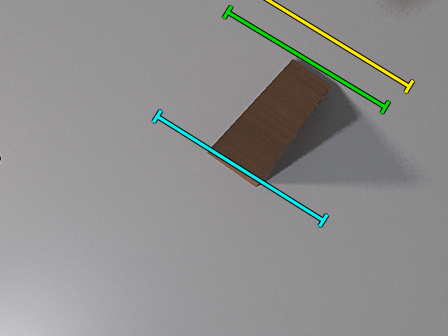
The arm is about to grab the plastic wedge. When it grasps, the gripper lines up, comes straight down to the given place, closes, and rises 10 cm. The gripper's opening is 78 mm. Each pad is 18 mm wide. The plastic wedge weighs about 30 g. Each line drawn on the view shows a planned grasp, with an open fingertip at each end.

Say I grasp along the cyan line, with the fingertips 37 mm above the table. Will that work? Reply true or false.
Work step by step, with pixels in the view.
Open fingertips: [157, 116] and [323, 220]
Way in: clear.
The fingers overlap it by 10 mm from their tips.
Width at the pads: 22 mm
Once gripped, the pads press on it head-on.
Weight: about 30 g
Center of mass: [266, 132], 17 mm horizontally from the middle of where it's gripped
The pads can hold that.
Answer: true
